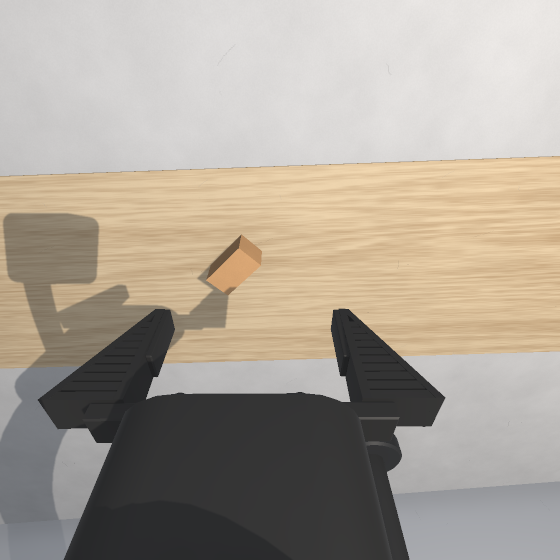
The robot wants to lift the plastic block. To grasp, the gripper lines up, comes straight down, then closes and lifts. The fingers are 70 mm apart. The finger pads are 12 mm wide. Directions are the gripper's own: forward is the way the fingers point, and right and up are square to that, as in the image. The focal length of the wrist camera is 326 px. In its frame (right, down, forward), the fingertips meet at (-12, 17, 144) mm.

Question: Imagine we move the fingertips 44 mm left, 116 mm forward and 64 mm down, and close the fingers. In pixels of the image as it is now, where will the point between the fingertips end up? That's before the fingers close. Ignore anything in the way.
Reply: (211, 284)

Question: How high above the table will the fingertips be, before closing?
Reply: 11 mm

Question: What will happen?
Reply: It slips out as the fingers close.

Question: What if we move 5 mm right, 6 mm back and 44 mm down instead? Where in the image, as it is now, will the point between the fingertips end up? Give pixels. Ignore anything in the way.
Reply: (264, 392)

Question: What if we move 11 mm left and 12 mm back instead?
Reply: (223, 339)

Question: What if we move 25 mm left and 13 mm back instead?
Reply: (189, 340)
